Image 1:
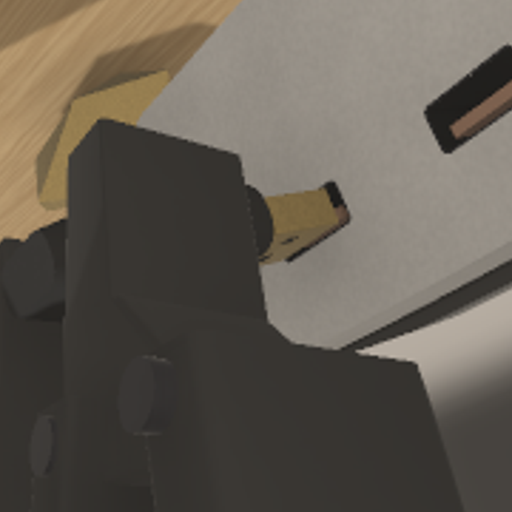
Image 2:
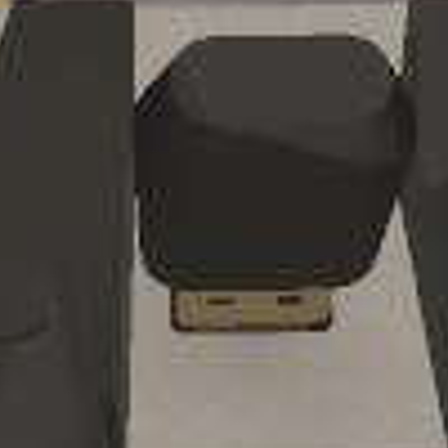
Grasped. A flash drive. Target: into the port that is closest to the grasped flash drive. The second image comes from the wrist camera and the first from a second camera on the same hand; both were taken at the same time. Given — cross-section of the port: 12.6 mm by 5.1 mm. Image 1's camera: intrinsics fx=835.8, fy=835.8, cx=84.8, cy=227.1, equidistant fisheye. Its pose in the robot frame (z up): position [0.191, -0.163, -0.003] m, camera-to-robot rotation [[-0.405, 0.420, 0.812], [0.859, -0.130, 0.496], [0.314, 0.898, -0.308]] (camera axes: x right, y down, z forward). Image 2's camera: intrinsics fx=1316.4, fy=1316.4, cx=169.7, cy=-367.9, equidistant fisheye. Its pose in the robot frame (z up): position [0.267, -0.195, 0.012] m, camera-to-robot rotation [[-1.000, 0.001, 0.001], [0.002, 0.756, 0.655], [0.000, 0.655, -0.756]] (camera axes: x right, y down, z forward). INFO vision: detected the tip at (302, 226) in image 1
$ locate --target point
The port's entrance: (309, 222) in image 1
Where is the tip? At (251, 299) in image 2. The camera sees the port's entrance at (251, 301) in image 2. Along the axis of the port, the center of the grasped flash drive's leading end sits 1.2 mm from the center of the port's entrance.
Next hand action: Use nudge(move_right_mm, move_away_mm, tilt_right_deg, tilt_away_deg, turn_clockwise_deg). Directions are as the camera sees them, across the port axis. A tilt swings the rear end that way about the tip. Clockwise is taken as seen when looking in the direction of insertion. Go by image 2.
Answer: nudge(0.1, 0.2, 0, 0, 0)
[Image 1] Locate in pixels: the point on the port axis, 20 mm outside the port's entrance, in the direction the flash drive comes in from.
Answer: (180, 246)
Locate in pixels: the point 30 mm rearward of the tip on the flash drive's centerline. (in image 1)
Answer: (91, 264)
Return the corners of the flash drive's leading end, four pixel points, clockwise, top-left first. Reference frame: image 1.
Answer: (268, 230), (325, 187), (341, 221), (281, 262)
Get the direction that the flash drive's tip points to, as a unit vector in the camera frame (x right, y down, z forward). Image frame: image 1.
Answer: [0.86, -0.13, 0.49]
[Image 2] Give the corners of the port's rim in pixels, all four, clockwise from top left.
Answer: (174, 274), (326, 271), (330, 327), (174, 330)
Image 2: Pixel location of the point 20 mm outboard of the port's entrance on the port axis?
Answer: (266, 204)
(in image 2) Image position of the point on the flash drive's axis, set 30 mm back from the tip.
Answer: (274, 135)
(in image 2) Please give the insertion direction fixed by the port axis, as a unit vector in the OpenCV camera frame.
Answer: [0.00, 0.76, 0.65]
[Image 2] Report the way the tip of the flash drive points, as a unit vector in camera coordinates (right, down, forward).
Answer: [0.00, 0.76, 0.65]
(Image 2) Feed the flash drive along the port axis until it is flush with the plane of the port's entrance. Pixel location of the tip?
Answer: (250, 303)
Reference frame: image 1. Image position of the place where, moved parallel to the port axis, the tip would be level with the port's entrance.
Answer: (309, 224)
